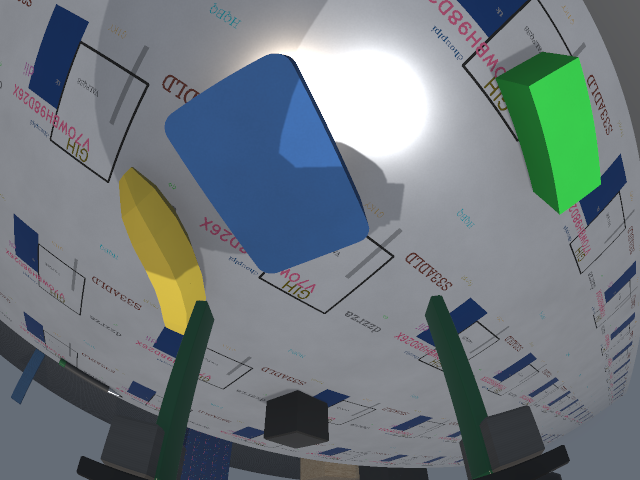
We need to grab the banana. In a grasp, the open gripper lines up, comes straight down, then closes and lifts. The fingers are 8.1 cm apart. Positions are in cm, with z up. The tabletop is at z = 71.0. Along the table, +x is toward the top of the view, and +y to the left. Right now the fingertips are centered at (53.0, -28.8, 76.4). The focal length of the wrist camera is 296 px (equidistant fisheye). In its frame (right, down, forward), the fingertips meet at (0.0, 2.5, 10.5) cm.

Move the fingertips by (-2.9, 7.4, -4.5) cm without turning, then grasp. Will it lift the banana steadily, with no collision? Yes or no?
Yes

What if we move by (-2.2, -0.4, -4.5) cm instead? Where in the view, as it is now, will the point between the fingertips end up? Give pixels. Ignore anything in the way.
(324, 273)

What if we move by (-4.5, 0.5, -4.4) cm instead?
(310, 304)
